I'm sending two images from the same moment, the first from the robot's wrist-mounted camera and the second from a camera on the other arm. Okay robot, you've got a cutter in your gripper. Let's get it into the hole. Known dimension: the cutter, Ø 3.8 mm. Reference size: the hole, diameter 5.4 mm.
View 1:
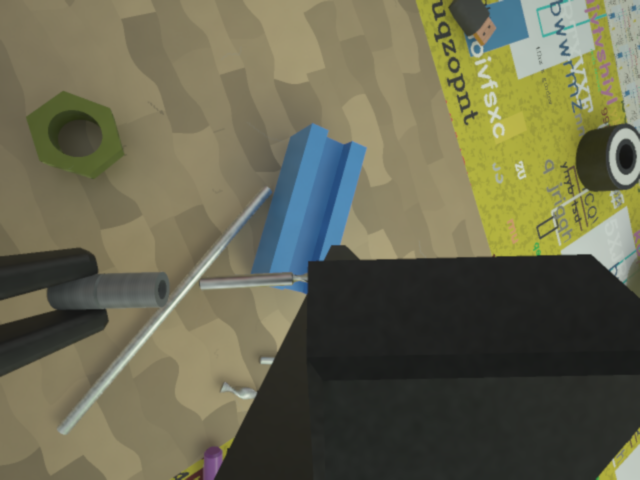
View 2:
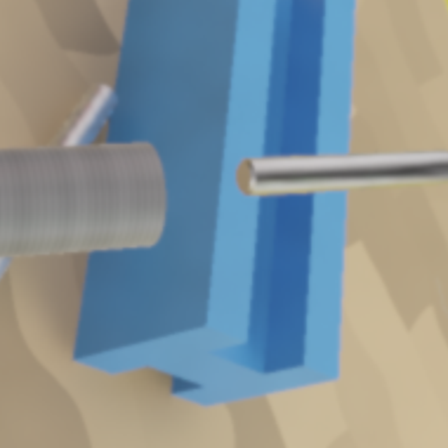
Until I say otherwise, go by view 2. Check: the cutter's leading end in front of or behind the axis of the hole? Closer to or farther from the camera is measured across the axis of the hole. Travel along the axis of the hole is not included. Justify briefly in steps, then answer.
View 2: leading end at [243, 177], hole at [147, 194]
View 1: leading end at [200, 283], hole at [162, 289]
Let g be the gap along the axis, d the offset away from view 2's camera, and s the offset downward in view 2
s ≈ -1.1 mm
In view 2 it looks 9.4 mm out along the axis: 0.94 g - 0.34 d = 9.4
In view 1 it looks 9.6 mm out along the axis: 0.92 g + 0.36 d + 0.16 s = 9.6
Solving: g = 10.3 mm, d = 0.8 mm
Answer: behind
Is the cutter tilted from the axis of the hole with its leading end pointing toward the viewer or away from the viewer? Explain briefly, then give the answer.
Leading end at [243, 177]
20 mm back along its center line: [406, 168]
If it were straight, that would be at [414, 168]
The difference has a component of 7.7 px away from the viewer
At about 5.01 px/mm, that's 7.7 / 5.01 = 1.5 mm
Its tail end leans asin(1.5 / 20) = 4° that way, so its leading end points toward the viewer
Answer: toward
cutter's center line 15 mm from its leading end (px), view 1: [255, 280]
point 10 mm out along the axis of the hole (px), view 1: [198, 288]
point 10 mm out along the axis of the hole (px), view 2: [244, 188]
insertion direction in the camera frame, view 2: [-0.88, 0.02, -0.48]
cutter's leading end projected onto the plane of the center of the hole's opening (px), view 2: [143, 182]
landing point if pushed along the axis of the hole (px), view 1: [163, 284]
